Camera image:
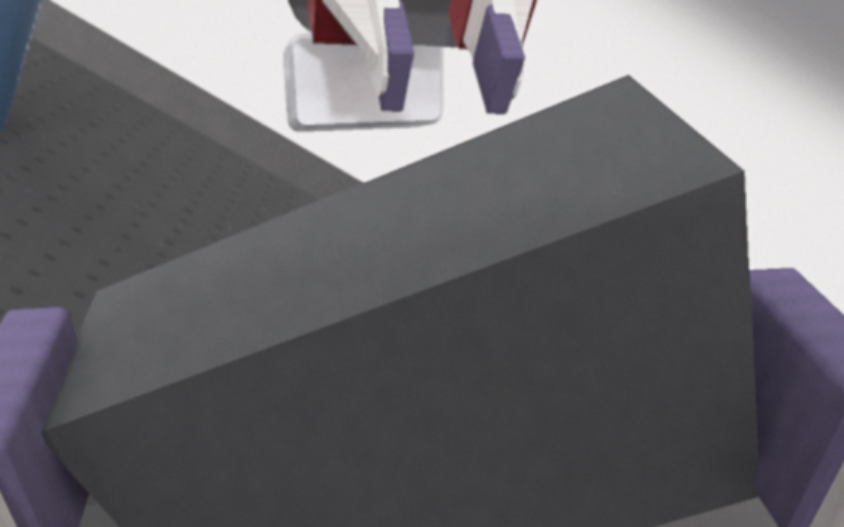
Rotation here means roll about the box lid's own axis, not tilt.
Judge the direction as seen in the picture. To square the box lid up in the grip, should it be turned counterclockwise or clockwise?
clockwise
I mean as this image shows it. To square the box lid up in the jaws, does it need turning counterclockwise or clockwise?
clockwise
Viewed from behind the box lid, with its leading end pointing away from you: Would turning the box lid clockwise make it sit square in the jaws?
yes
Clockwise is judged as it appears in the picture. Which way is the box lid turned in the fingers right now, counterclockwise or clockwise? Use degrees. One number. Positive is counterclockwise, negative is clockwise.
20
